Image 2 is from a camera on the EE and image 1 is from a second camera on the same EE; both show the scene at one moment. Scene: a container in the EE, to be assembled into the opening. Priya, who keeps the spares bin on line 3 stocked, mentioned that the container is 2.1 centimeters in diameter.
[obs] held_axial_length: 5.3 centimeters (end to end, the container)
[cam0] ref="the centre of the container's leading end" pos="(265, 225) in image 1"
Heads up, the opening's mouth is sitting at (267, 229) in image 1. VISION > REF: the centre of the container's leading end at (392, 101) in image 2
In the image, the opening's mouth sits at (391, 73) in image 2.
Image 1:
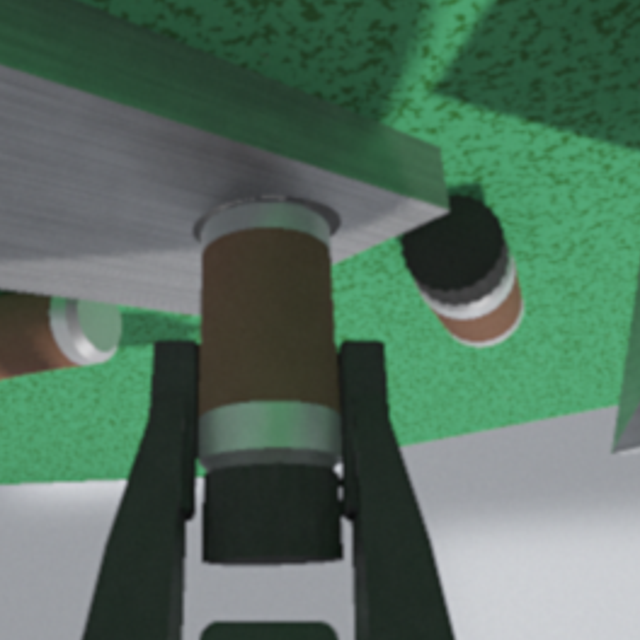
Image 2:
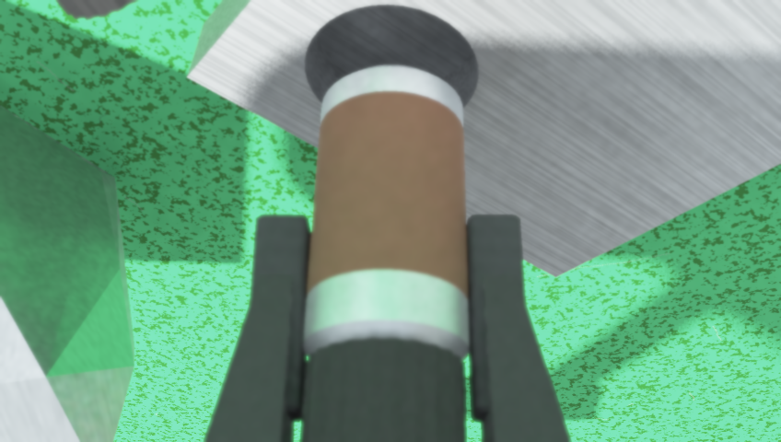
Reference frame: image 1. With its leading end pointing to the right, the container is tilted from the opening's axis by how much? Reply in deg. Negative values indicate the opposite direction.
3
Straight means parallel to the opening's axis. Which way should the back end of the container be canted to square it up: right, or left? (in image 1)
It should be canted right.
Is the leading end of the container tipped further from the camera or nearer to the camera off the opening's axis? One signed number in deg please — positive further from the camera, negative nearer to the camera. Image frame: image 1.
7
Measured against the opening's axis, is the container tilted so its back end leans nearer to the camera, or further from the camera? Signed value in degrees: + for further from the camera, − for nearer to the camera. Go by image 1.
-7
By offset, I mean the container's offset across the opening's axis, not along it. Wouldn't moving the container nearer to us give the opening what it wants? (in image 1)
No
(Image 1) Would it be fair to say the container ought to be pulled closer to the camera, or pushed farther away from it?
pushed
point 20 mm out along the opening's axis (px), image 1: (275, 341)
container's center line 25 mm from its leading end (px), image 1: (268, 368)
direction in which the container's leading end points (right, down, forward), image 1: [-0.02, -0.94, 0.34]
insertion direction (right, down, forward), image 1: [-0.07, -0.97, 0.24]
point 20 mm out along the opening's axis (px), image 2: (380, 180)
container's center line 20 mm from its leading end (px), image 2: (389, 217)
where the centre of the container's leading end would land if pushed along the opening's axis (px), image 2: (393, 96)
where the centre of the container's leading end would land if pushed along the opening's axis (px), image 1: (265, 218)
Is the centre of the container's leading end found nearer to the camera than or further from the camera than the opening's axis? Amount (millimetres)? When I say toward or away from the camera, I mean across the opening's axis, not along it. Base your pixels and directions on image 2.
further, 4.5 mm
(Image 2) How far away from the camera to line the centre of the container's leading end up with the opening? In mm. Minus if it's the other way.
-4.5
